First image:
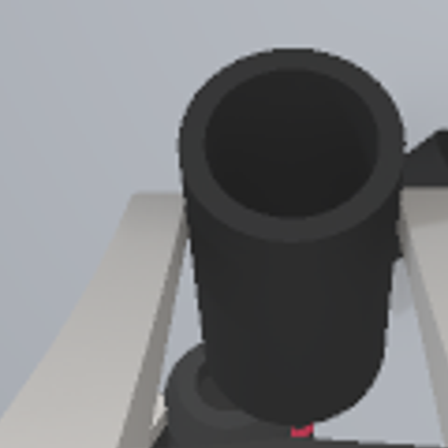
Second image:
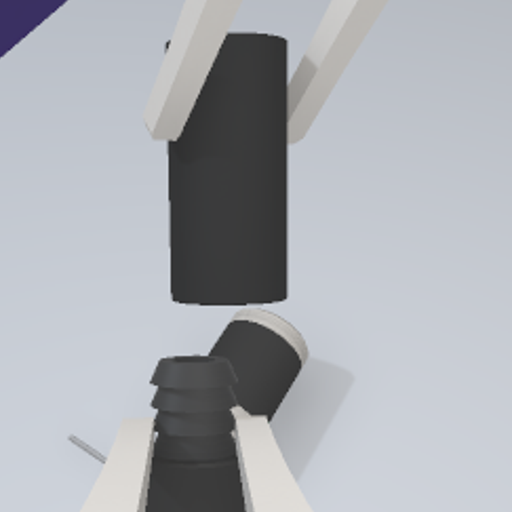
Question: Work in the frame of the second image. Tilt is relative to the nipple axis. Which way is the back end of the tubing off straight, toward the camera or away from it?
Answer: Toward the camera, by 2°.
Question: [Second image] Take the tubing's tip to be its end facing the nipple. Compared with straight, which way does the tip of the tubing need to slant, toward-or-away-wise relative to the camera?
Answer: Toward the camera
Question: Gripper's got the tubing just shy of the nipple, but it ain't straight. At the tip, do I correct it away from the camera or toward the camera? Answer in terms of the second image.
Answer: Toward
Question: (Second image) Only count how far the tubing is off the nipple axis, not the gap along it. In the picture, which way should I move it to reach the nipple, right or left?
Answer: left
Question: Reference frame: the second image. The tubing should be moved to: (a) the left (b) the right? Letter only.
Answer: a
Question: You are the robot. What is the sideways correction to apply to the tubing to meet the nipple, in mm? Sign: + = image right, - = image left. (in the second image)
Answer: -6.8 mm
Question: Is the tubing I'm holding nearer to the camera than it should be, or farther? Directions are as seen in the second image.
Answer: It's farther than it should be.
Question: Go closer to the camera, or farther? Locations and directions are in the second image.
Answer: Closer.
